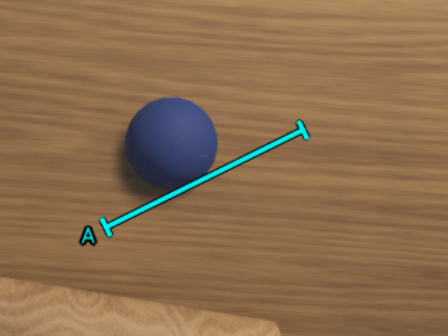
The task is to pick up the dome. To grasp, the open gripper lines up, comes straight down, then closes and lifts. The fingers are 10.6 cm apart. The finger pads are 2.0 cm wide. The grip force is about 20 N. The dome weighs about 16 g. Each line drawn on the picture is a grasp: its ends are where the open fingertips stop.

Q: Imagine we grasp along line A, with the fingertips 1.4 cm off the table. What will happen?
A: It slips out as the fingers close.
